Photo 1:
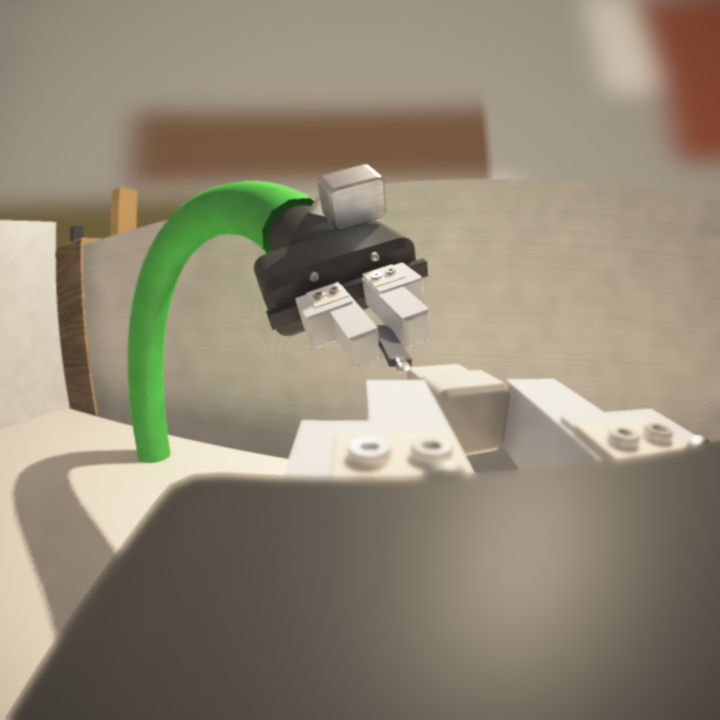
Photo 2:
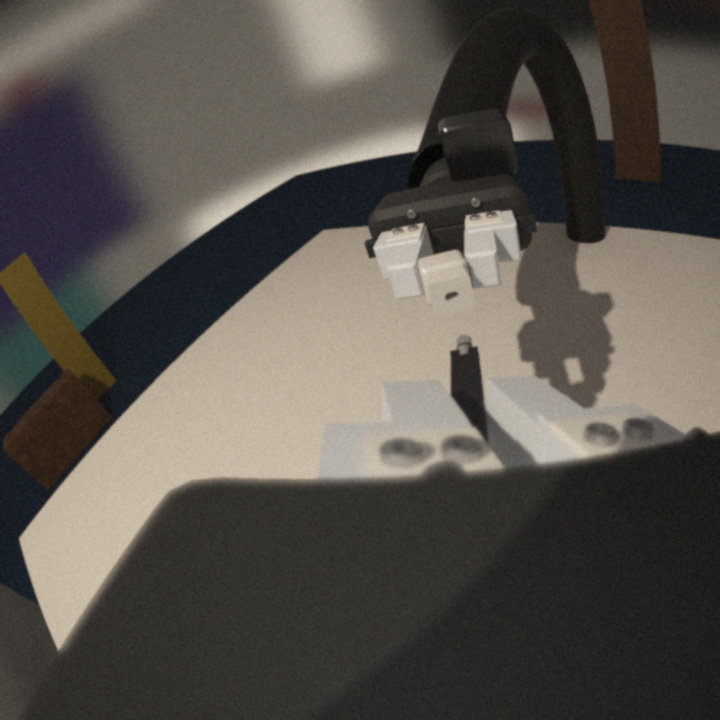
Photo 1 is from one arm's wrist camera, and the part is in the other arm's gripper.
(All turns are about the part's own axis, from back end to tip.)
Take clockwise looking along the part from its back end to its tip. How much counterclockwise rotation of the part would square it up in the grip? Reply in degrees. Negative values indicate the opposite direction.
-18
